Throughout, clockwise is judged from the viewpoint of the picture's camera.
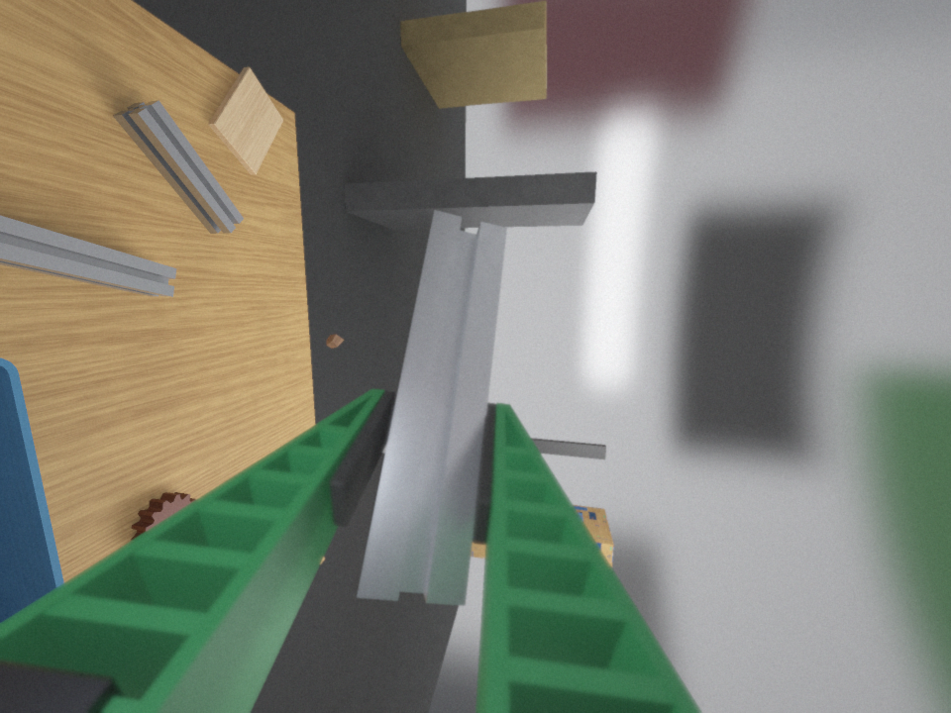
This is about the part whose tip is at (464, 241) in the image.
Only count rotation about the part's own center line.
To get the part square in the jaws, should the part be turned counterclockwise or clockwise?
counterclockwise
